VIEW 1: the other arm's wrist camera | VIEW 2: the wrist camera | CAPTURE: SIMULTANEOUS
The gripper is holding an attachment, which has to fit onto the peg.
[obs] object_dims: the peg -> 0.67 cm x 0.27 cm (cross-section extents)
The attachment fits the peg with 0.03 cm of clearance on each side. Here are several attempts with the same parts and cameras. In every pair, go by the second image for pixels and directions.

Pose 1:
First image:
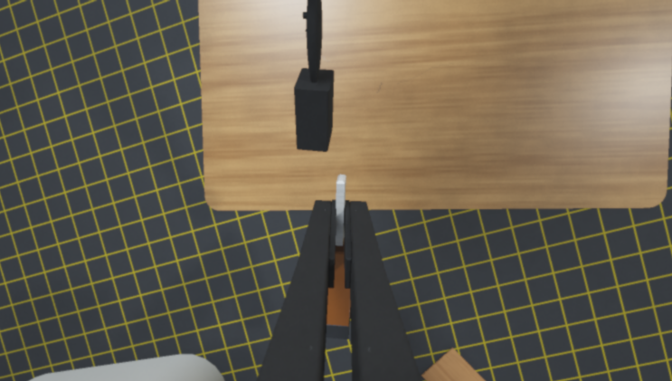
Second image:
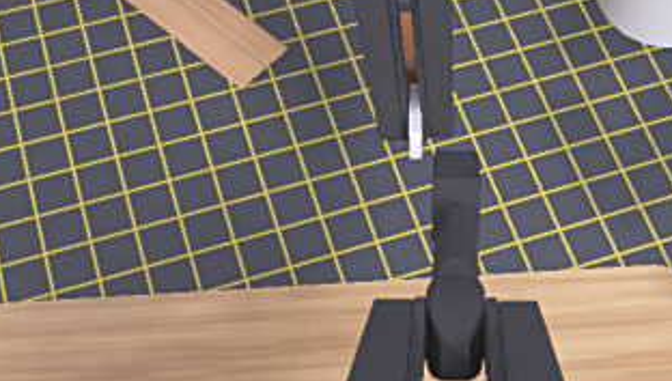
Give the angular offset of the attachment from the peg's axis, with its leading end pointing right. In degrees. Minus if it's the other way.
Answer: 2
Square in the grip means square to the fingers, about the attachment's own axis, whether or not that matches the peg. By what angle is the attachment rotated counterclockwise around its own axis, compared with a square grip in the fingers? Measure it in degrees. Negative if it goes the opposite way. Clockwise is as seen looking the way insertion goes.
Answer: 0
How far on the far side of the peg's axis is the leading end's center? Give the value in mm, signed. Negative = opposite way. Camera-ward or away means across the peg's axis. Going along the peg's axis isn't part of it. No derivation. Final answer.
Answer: 1.5
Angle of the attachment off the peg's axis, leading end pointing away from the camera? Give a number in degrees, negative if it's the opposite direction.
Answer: 15
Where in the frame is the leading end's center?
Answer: (455, 180)
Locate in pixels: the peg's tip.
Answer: (415, 147)

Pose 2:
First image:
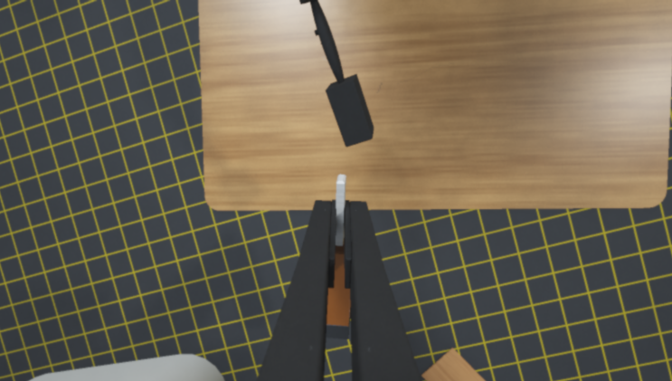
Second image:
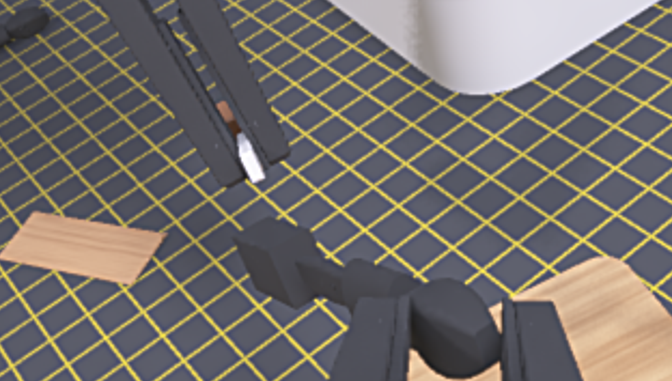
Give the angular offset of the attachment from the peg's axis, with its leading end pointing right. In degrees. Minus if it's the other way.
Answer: -20
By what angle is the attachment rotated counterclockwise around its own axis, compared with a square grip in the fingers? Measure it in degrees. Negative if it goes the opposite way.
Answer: 23
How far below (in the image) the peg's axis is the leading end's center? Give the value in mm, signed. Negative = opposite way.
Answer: 16.9
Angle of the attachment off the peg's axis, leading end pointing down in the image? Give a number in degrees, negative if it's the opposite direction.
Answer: 6
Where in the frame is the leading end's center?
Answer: (263, 253)
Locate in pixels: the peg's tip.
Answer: (252, 168)

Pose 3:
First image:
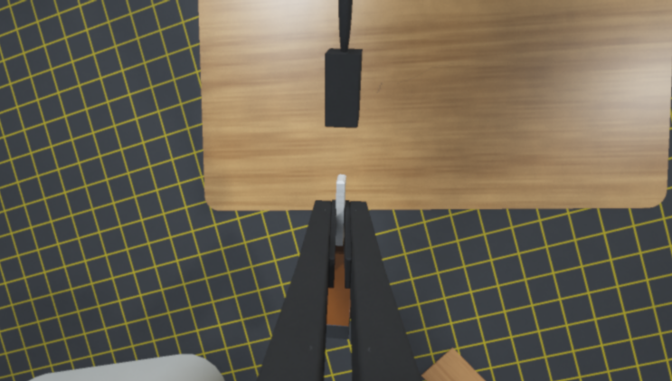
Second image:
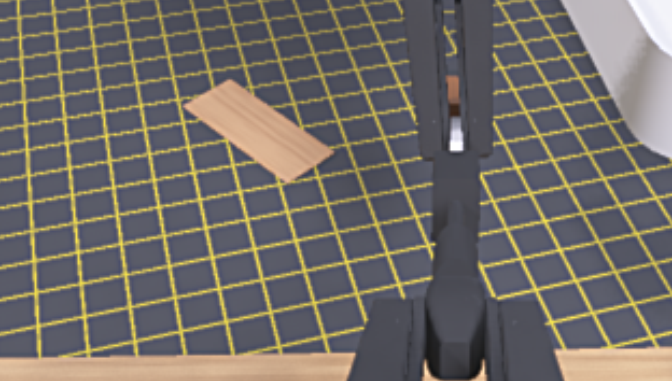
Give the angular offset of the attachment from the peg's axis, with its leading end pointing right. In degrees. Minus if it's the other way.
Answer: 0
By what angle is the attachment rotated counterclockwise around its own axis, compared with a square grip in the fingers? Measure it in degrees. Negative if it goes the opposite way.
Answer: 0
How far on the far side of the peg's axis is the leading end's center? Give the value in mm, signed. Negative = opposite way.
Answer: 0.0
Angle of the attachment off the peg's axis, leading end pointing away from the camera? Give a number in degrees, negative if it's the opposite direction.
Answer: 0
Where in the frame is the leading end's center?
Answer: (455, 180)
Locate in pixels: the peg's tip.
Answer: (456, 156)

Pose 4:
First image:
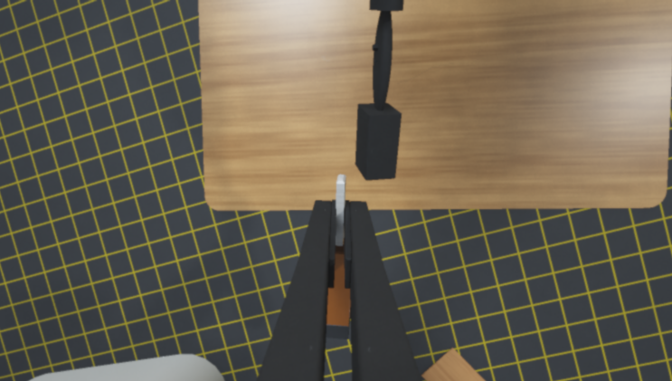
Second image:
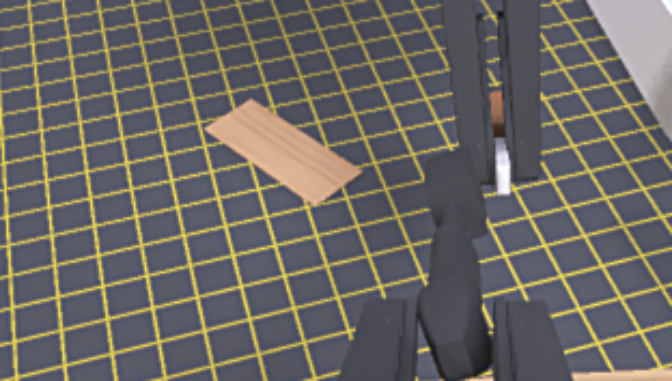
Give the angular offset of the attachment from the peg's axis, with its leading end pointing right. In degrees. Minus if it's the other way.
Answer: 0
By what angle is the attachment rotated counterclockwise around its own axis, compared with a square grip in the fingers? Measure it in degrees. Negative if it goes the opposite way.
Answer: 19
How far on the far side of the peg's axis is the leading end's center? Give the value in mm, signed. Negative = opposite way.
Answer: -2.2
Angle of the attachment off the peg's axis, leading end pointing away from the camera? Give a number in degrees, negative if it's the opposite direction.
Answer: 0
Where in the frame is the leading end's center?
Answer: (456, 180)
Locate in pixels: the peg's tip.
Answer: (503, 181)

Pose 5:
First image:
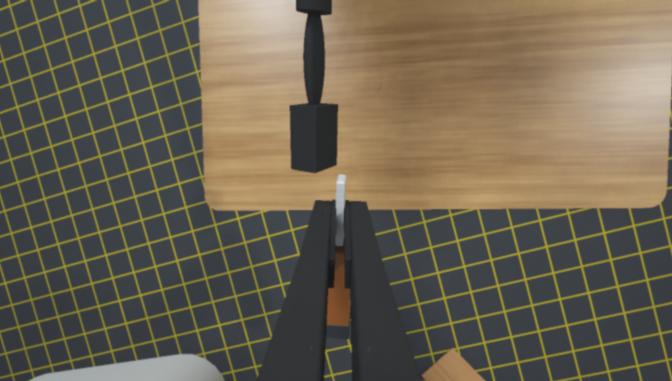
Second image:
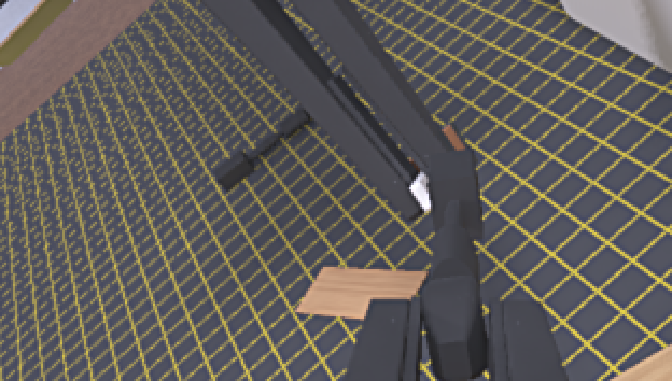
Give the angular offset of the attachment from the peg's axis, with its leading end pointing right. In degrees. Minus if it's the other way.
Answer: -5
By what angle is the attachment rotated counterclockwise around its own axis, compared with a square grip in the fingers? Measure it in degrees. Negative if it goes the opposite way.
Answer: 10
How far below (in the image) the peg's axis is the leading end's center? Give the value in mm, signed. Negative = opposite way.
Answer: -4.7
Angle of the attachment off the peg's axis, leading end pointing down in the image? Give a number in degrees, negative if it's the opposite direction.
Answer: -7
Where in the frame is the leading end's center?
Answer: (455, 180)
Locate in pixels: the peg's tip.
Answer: (422, 197)

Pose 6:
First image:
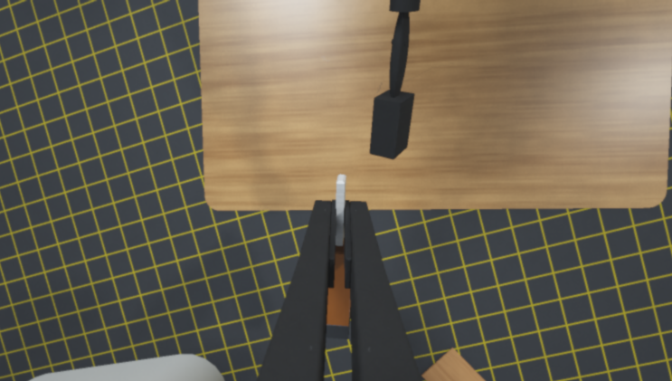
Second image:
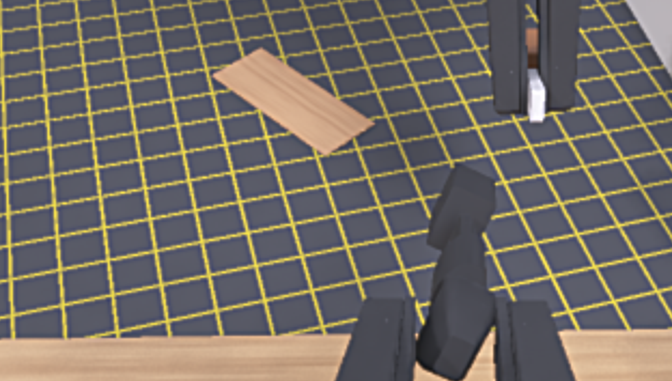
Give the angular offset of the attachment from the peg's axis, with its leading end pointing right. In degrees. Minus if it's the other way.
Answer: 1
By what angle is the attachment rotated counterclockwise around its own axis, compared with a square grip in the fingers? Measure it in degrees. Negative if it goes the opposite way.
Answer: -24
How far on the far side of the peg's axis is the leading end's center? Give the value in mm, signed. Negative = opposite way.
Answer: 16.8
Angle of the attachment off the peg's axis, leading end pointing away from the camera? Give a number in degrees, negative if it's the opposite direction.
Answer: 3
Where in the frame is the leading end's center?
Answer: (462, 197)
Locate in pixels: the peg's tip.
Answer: (538, 107)
